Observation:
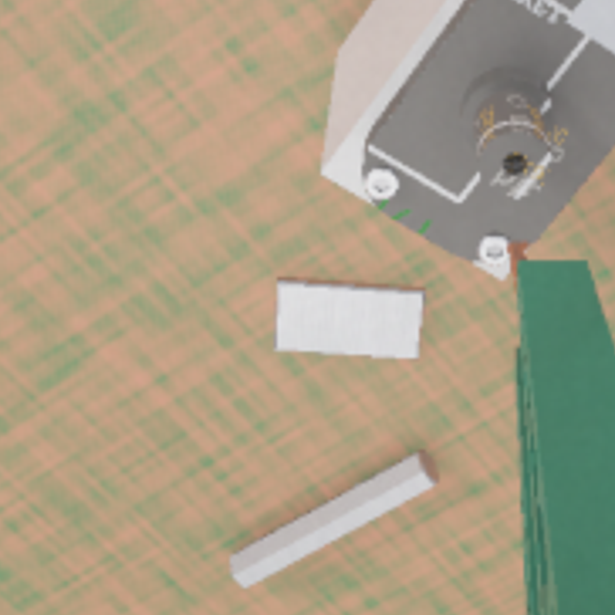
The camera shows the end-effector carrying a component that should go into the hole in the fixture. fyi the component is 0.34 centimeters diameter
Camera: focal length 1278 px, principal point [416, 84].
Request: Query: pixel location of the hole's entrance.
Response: [515, 165]
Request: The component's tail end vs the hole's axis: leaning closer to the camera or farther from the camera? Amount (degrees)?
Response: Unclear from this view: somewhere between 24 deg closer and 5 deg farther. I'd look again from closer, or from another side.
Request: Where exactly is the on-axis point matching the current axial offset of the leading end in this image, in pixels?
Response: [522, 212]
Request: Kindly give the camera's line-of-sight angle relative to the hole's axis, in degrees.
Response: 28 deg
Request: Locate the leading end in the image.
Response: [517, 246]
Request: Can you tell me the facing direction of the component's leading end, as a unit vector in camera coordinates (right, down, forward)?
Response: [0.00, -0.18, 0.98]
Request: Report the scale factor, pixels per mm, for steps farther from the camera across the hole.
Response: 5.9
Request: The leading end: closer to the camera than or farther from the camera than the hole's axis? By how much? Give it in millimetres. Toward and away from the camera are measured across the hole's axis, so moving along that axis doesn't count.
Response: farther, 5.3 mm
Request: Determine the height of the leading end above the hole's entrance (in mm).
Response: 14.4 mm
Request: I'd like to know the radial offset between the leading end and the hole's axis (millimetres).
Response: 5.5 mm
